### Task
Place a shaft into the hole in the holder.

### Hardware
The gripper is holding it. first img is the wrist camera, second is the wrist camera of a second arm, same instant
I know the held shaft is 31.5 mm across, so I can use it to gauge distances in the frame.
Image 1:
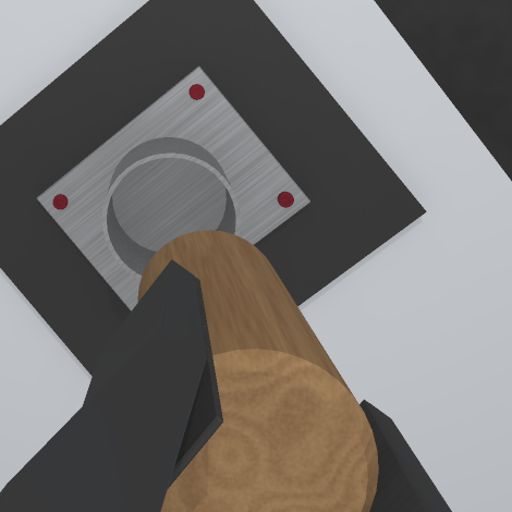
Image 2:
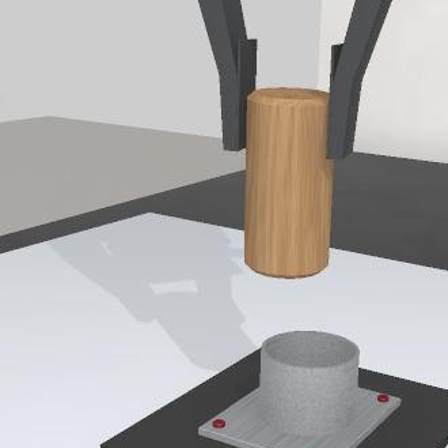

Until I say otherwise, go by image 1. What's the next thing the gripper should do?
Tilt the shaft's rear end 2° to the far side, pivoting on its tip. Move the shaft 6.4 mm left and 9.4 mm to the near side. Then guide it straight in.
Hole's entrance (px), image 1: (170, 221)
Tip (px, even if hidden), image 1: (208, 297)
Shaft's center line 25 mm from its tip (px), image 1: (221, 345)
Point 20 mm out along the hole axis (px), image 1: (172, 244)
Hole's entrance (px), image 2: (310, 348)
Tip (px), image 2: (286, 265)
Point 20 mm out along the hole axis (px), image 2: (312, 298)
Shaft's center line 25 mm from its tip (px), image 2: (288, 200)
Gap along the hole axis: 30.6 mm
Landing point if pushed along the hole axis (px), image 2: (283, 342)
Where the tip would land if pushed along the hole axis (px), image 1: (199, 251)
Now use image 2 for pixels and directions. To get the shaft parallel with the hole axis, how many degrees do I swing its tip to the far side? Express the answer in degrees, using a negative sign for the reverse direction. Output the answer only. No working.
-3
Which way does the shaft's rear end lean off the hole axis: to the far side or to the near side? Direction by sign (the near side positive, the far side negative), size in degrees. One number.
3
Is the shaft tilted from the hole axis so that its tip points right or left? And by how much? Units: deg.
0°
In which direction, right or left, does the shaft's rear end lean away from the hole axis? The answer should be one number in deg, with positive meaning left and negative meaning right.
0
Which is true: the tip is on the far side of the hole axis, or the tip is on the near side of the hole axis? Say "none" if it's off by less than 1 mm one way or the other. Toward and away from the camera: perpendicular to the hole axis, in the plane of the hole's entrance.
Far side
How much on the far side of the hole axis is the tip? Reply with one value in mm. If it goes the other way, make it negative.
4.9
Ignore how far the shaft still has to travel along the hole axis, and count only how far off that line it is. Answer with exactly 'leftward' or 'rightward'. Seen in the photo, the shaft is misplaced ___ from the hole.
leftward
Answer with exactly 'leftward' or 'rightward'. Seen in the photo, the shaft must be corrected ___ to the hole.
rightward
